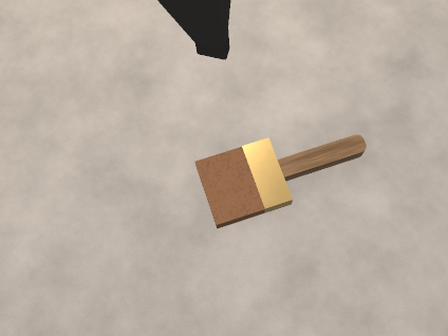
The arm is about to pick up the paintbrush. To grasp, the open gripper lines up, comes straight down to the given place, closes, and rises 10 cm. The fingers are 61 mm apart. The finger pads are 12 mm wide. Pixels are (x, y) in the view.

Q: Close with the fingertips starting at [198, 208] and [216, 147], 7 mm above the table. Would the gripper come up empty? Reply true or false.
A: true
